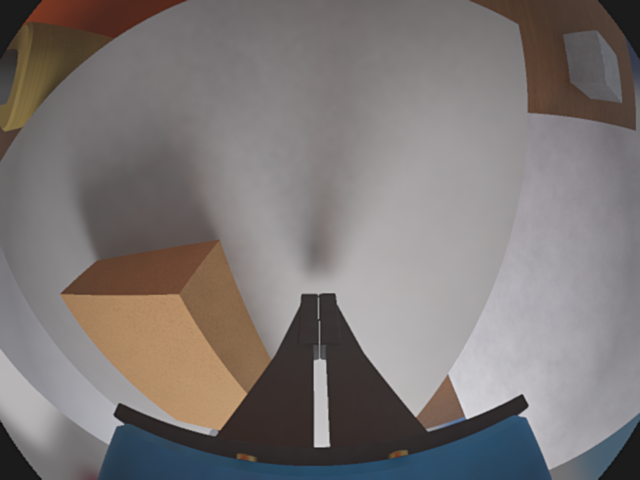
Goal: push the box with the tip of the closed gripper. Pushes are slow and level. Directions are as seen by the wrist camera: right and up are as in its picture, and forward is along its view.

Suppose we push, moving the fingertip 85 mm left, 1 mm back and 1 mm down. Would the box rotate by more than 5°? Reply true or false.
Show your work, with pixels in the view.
The push goes from [318, 301] to [160, 294].
In the view, it goes mostly left.
The center of mass is at [184, 365]. Projected to the push's height, it's at [190, 353].
The push's line passes above the center of mass.
Pushing left, above the center of mass, turns it counterclockwise.
Answer: true

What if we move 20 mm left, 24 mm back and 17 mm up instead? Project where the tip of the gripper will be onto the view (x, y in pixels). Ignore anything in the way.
[261, 270]

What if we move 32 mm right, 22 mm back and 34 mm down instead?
[395, 387]

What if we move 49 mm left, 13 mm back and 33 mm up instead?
[201, 228]

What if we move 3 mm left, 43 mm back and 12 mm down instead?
[307, 378]

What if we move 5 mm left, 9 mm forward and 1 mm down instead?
[307, 298]

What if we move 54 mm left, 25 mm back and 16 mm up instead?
[177, 269]

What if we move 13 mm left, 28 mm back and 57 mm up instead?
[278, 153]
